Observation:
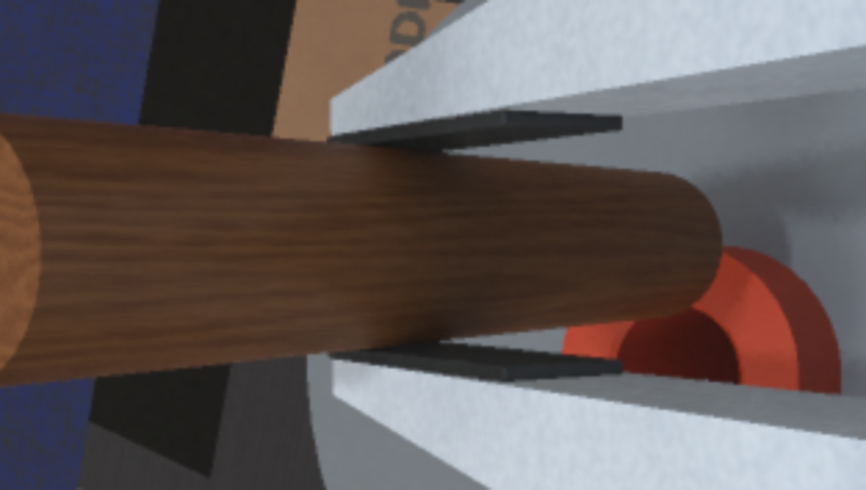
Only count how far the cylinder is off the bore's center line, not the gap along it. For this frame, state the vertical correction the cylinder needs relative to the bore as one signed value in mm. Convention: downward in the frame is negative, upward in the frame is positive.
-15.4 mm

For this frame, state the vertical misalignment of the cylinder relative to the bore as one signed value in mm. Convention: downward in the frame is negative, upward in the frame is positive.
+15.4 mm

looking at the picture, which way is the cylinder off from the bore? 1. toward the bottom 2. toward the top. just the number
2

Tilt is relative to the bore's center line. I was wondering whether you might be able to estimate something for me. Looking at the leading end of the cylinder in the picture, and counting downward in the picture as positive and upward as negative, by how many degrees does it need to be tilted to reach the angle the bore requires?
+3°

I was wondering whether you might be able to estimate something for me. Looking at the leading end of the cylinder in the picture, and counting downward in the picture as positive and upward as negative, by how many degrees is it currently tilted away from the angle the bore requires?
-3°

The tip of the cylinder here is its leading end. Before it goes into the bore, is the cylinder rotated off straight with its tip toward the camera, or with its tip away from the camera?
It's rotated with its tip away from the camera.

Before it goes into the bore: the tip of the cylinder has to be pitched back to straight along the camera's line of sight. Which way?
Toward the lens

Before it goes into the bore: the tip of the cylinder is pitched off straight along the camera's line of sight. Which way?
Away from the lens

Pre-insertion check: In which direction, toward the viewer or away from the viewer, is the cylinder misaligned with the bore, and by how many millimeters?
Toward the viewer, 3.6 mm

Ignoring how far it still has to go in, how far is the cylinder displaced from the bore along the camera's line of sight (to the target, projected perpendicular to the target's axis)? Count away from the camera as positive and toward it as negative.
-3.6 mm
